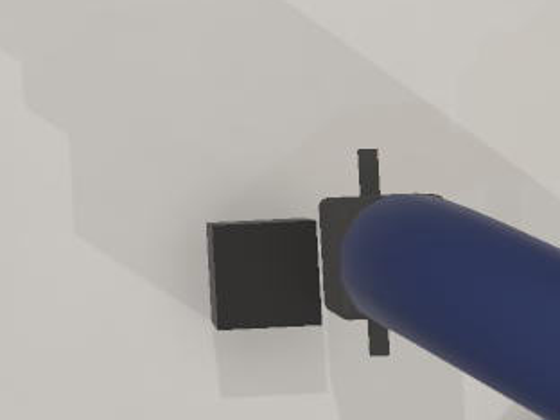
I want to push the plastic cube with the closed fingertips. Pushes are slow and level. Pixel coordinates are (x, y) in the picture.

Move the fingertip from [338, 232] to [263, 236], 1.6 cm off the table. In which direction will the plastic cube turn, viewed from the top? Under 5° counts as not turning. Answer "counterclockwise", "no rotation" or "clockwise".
counterclockwise
